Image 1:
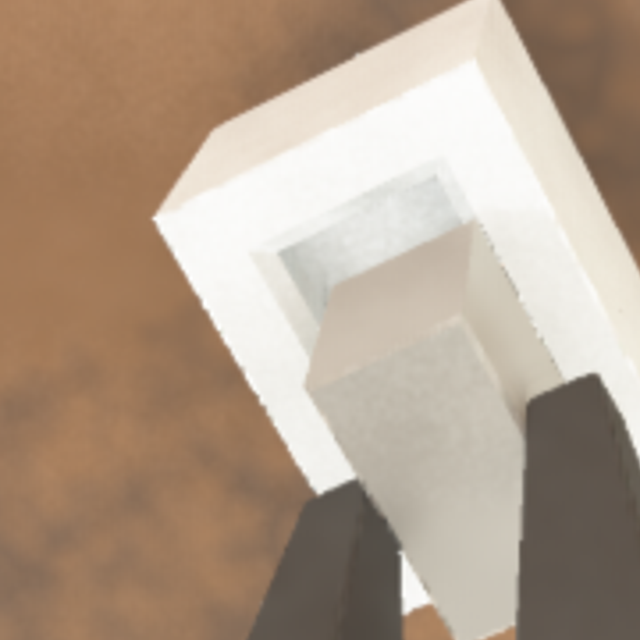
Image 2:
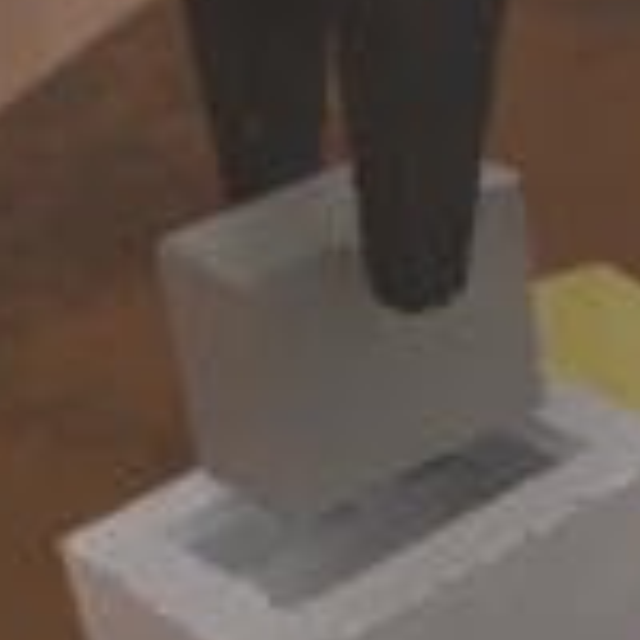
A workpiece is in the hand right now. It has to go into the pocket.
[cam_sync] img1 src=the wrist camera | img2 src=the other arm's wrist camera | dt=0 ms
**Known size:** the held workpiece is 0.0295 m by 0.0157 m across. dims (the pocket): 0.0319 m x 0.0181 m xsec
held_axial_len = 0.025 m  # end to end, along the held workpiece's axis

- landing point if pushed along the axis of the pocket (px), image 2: (378, 462)
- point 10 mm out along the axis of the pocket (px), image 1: (420, 394)
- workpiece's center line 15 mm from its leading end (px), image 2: (353, 302)
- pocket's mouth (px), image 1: (429, 356)
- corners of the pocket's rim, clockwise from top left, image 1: (273, 258), (434, 180), (581, 451), (424, 521)
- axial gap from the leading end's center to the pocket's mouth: 2.1 mm
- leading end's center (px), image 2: (375, 443)
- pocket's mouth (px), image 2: (374, 488)
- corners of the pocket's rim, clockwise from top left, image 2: (184, 530), (450, 390), (565, 447), (291, 597)

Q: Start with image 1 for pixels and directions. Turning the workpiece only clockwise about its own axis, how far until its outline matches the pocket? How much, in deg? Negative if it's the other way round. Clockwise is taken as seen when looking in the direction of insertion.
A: 0
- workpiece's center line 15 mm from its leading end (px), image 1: (466, 440)
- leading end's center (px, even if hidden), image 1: (474, 375)
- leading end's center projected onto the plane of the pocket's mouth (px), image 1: (475, 367)
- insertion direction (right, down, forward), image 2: [0.08, 0.79, 0.61]

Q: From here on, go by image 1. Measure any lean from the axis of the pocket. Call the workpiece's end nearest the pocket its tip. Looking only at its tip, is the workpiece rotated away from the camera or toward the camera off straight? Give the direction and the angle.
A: Toward the camera, 2°

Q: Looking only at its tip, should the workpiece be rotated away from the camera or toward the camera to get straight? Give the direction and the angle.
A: Away from the camera, 2°

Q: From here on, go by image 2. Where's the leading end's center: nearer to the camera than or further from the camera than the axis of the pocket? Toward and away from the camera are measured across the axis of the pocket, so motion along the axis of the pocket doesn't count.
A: further

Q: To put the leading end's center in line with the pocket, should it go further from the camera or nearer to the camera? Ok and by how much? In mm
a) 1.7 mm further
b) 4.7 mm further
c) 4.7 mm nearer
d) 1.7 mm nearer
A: c
